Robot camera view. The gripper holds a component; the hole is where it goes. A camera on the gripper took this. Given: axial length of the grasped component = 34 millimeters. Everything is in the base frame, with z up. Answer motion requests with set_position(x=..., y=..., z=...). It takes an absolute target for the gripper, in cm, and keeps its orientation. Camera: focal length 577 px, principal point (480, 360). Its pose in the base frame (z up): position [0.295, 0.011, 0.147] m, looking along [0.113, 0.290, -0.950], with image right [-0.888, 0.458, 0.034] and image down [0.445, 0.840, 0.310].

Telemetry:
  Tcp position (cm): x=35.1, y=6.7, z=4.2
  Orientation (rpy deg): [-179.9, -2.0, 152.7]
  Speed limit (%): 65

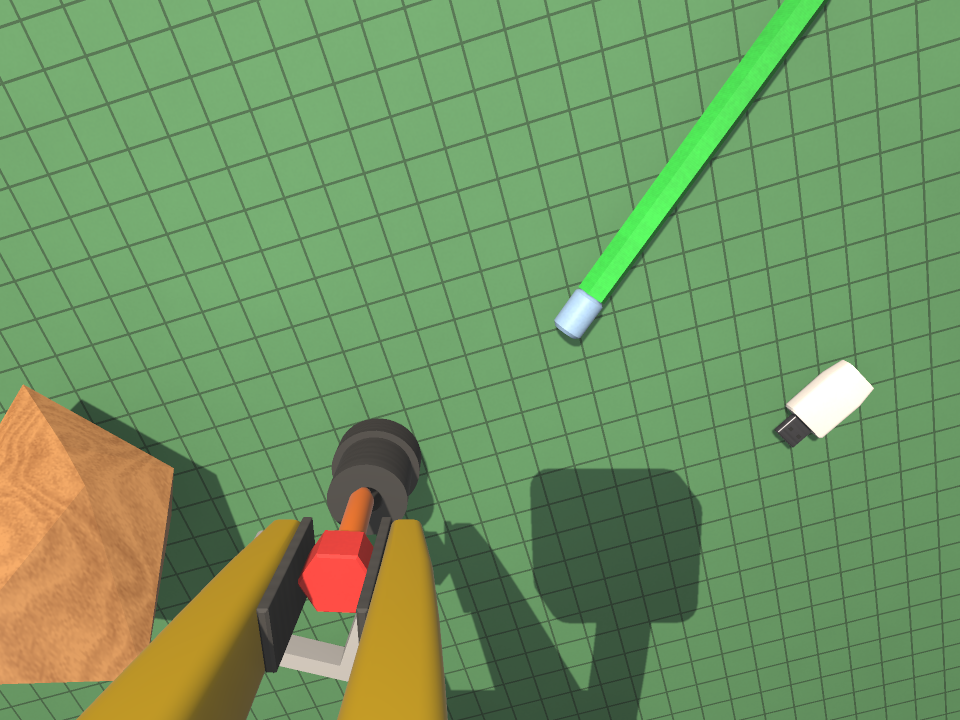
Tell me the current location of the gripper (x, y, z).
x=35.1, y=6.7, z=4.2
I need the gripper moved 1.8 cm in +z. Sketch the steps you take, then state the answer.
Now at x=35.1, y=6.7, z=4.2
Move by x=0.0, y=0.0, z=1.8
x: 35.1 + 0.0 = 35.1
y: 6.7 + 0.0 = 6.7
z: 4.2 + 1.8 = 6.0
=> set_position(x=35.1, y=6.7, z=6.0)
